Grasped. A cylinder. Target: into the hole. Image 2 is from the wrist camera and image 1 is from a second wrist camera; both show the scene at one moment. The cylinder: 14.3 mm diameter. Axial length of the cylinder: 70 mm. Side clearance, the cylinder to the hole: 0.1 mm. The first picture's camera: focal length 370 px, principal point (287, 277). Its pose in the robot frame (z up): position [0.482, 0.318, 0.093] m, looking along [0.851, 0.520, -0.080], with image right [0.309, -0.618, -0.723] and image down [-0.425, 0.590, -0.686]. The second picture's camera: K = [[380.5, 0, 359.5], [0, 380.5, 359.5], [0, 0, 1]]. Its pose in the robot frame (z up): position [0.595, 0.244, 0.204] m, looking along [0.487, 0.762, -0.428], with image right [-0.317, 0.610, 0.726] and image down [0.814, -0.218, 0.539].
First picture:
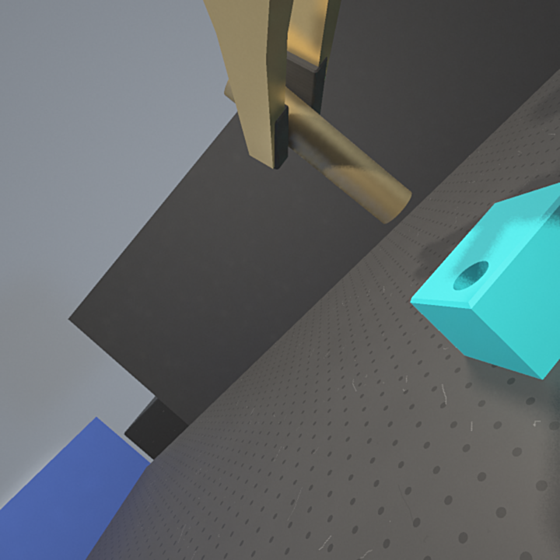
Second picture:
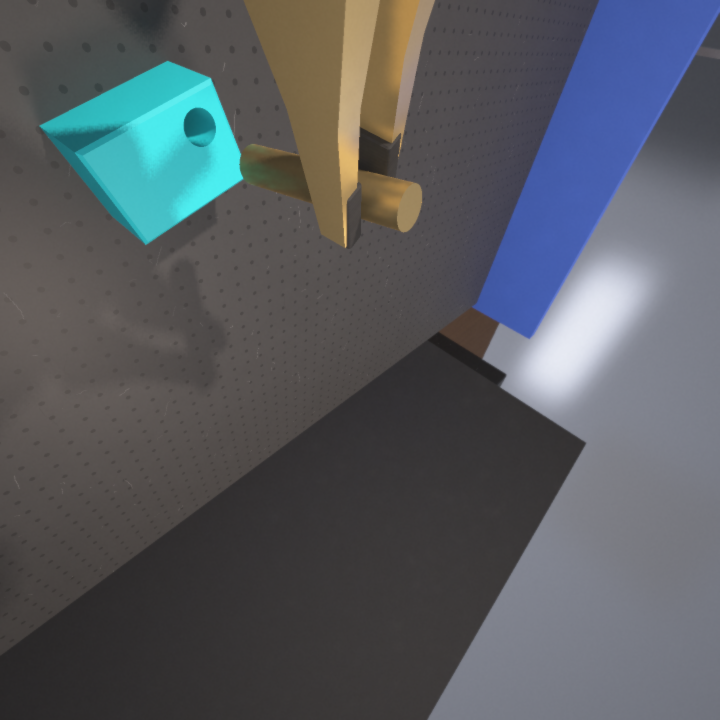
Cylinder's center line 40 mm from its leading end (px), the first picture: (309, 135)
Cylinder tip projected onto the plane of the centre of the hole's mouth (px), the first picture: (463, 275)
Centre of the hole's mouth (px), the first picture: (470, 275)
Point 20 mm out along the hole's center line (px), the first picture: (431, 236)
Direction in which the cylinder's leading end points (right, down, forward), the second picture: [-0.80, -0.41, 0.44]
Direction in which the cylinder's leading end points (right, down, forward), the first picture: [0.79, 0.59, 0.16]

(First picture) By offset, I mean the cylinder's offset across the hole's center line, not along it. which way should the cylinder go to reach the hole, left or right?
right

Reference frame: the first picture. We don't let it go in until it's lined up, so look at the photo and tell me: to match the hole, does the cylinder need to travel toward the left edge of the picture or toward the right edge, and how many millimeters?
Toward the right edge, 1.4 mm

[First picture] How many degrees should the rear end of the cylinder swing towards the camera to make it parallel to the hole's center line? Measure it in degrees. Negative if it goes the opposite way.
-7

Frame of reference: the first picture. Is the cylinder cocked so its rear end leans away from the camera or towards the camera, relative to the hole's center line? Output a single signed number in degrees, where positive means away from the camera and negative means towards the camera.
-7
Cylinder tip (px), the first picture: (396, 207)
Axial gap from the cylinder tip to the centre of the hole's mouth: 35.3 mm

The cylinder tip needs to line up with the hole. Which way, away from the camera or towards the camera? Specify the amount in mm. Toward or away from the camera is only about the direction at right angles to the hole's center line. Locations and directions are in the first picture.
Towards, 4.1 mm

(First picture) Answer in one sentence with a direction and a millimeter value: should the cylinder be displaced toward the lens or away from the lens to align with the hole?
It should be displaced 4.1 mm toward the lens.
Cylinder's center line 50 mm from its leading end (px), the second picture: (356, 193)
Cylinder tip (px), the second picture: (254, 165)
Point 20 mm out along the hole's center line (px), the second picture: (227, 141)
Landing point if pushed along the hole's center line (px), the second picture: (204, 138)
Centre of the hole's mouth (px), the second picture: (200, 127)

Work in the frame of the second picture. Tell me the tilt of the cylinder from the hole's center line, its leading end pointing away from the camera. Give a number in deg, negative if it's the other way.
-2

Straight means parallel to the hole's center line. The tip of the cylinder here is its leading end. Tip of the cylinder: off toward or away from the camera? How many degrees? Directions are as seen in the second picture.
Toward, 2°
